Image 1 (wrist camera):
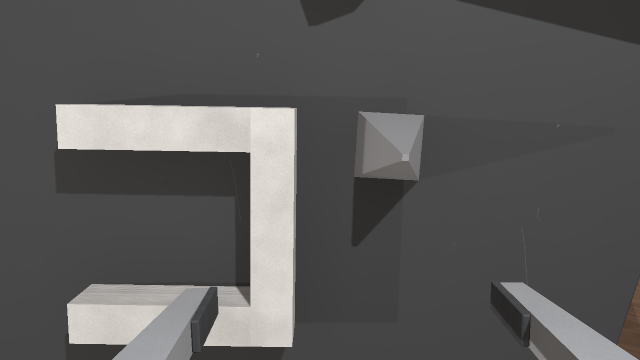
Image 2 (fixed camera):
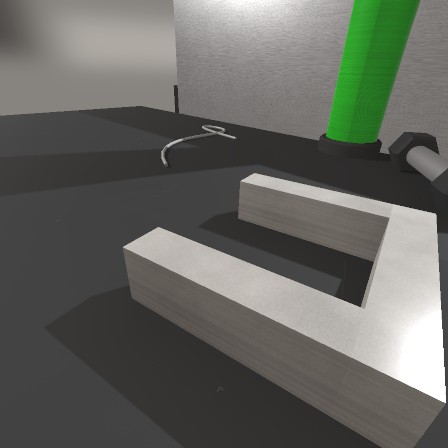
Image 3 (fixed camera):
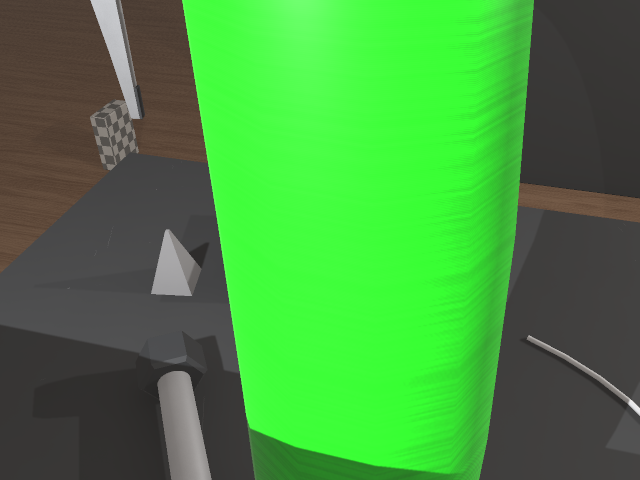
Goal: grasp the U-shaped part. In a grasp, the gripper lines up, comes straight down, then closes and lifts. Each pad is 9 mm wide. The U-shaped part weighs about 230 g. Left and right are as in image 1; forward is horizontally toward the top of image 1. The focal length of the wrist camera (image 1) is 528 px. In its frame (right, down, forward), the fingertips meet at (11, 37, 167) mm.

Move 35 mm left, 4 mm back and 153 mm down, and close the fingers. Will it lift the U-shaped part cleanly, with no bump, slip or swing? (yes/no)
yes
